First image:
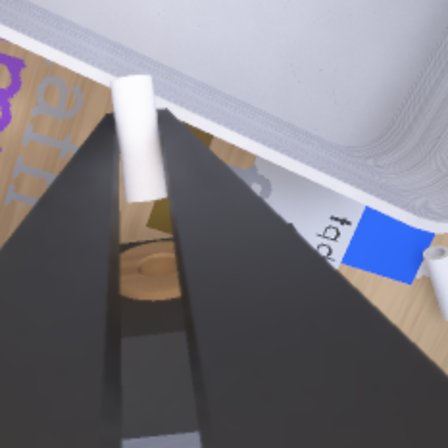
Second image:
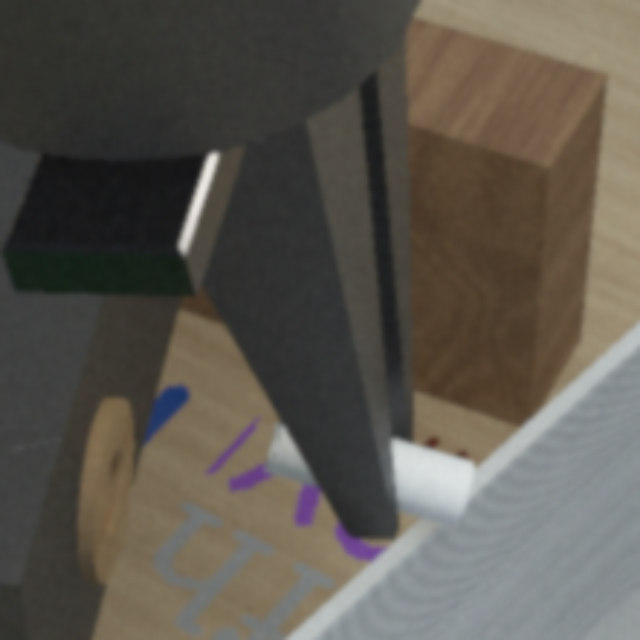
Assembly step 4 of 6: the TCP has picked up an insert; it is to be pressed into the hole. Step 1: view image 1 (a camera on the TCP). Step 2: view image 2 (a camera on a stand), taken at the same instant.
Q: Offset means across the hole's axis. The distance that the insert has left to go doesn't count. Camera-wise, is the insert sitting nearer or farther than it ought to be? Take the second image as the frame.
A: nearer
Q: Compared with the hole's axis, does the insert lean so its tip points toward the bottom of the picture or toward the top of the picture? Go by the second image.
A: up
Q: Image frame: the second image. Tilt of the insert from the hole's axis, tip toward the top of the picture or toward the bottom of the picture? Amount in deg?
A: up, 10 deg
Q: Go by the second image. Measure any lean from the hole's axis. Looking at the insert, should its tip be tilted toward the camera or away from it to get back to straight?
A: away
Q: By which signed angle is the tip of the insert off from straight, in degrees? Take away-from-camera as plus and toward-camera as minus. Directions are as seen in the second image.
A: -13°
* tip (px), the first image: (147, 199)
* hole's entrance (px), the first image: (159, 264)
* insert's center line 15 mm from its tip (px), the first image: (137, 125)
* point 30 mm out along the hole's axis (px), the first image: (142, 140)
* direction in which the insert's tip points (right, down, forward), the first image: [0.13, 0.99, -0.06]
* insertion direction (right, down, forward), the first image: [0.14, 0.96, 0.22]
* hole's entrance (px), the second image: (114, 491)
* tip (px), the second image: (275, 439)
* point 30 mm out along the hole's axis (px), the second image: (344, 517)
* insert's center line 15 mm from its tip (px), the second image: (390, 473)
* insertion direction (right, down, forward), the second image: [-0.99, -0.11, 0.13]
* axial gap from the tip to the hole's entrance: 21.4 mm
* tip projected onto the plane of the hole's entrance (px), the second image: (107, 420)
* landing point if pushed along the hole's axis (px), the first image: (160, 294)
